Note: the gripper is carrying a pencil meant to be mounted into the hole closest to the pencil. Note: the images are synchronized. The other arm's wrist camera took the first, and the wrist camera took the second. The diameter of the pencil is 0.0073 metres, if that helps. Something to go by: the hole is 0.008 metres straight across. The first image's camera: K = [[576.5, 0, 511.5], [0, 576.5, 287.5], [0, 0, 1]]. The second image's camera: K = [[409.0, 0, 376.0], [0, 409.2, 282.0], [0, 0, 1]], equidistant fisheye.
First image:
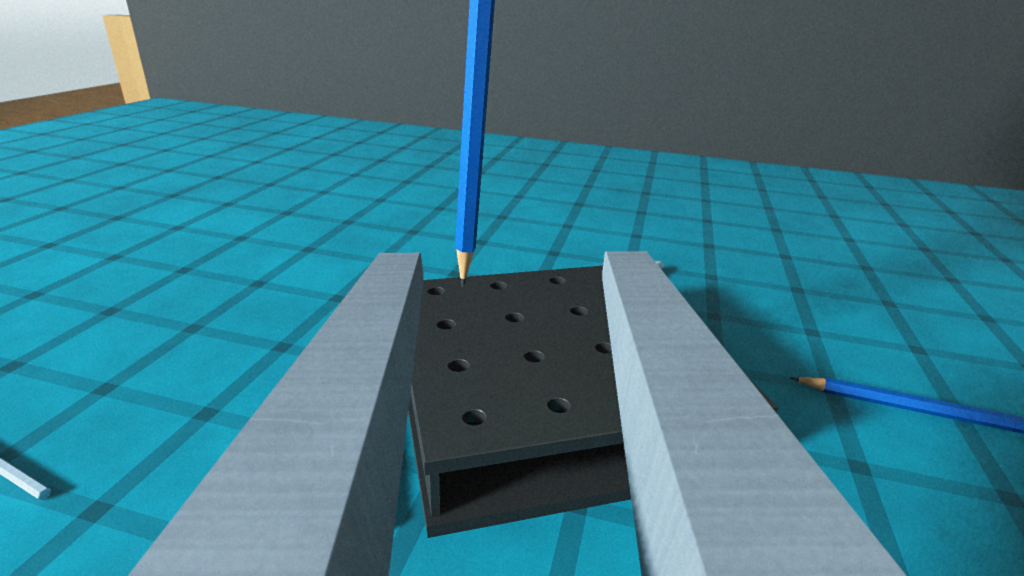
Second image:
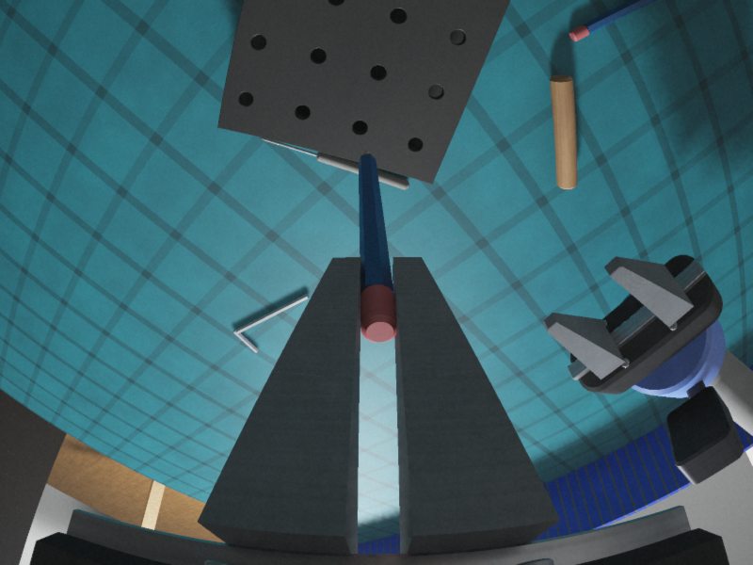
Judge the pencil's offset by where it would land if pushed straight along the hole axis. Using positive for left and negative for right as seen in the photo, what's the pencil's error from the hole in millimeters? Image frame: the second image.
-3 mm
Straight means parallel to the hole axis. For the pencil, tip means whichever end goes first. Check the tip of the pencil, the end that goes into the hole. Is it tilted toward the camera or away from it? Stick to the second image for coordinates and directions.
Away from it
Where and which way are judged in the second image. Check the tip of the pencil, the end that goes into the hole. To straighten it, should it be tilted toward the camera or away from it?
Toward the camera
